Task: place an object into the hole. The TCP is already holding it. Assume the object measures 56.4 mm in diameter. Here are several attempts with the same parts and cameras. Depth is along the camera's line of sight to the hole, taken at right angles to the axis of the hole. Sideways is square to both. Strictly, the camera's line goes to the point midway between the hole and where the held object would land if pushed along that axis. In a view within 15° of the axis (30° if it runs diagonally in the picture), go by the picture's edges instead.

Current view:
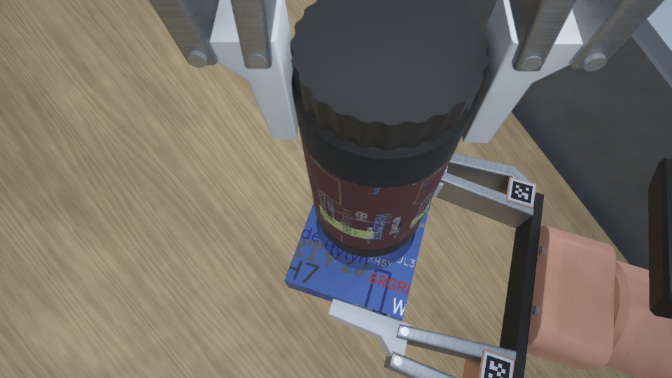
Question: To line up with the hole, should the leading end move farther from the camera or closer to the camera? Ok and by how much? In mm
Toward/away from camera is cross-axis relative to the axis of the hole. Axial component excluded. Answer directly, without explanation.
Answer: 0.0 mm

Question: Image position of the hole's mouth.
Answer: (366, 220)

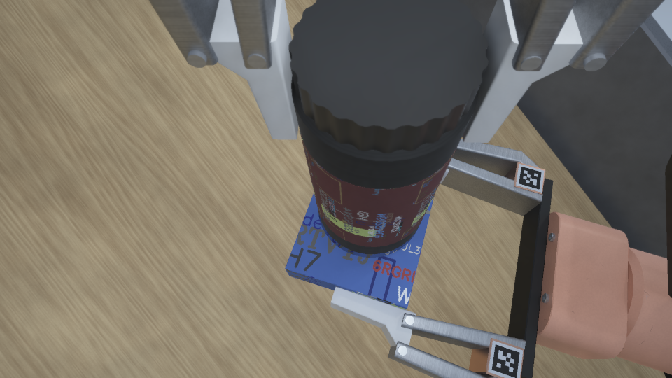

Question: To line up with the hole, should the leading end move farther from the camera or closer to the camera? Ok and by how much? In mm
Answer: 2.7 mm farther

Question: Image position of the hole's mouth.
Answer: (369, 207)

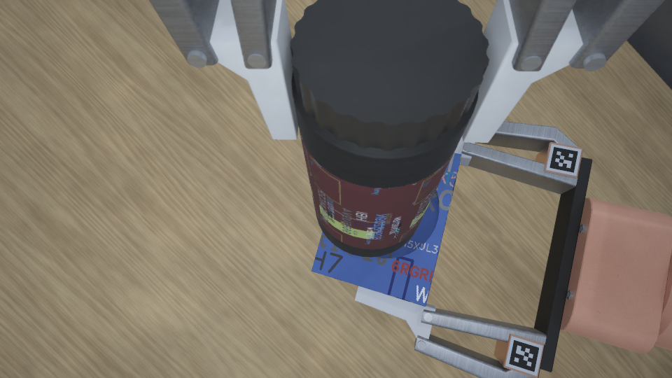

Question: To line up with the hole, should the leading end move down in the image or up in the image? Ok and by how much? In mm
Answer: 2.4 mm up

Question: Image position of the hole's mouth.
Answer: (386, 206)

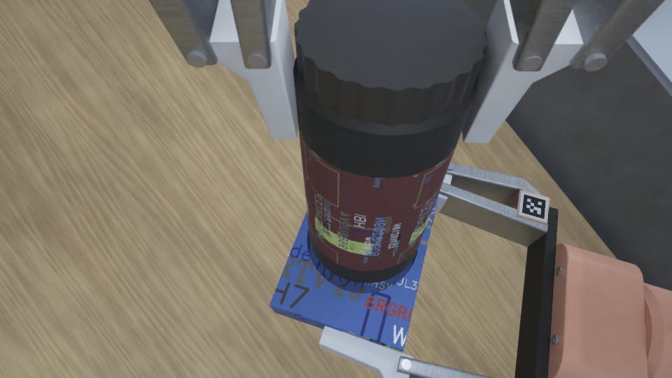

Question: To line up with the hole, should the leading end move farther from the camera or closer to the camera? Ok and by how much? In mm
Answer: 0.7 mm closer

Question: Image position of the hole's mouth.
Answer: (362, 237)

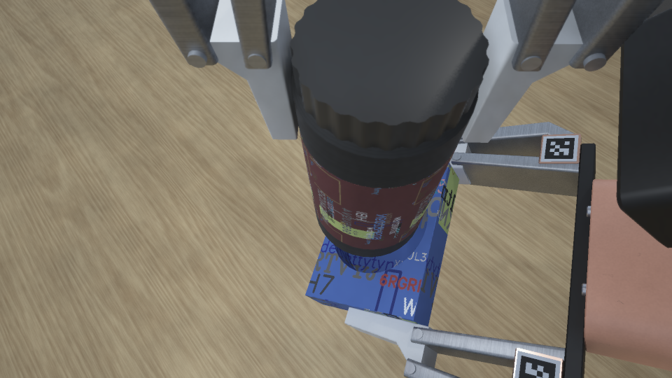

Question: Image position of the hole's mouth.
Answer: (377, 222)

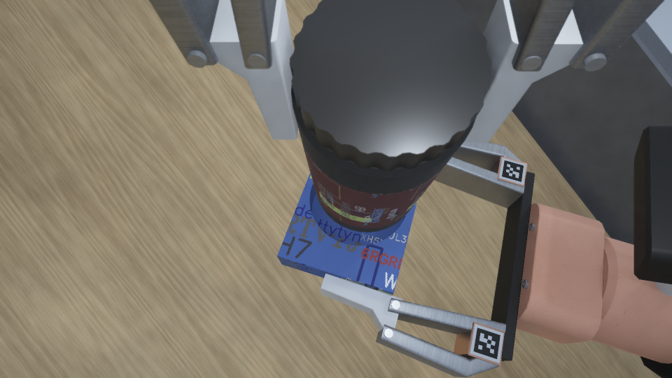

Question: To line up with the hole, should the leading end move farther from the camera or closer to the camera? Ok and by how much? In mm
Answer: 1.5 mm closer

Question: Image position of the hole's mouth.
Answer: (358, 198)

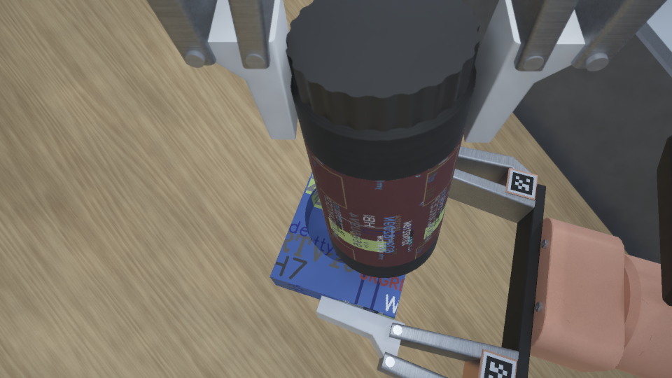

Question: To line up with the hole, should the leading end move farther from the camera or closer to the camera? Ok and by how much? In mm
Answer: 10.3 mm farther

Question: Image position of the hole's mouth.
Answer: (357, 214)

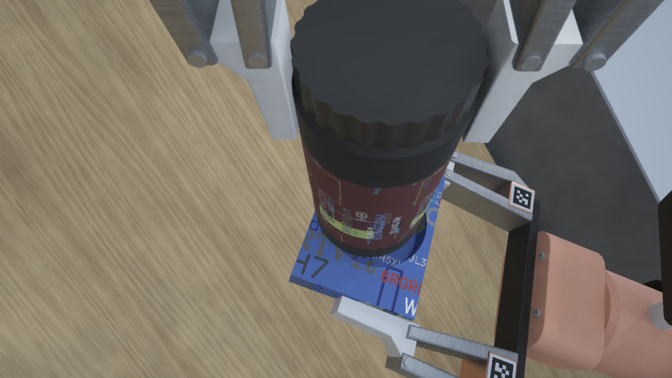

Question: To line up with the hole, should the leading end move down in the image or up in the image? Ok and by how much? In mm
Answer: 1.3 mm down

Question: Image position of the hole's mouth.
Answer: (377, 215)
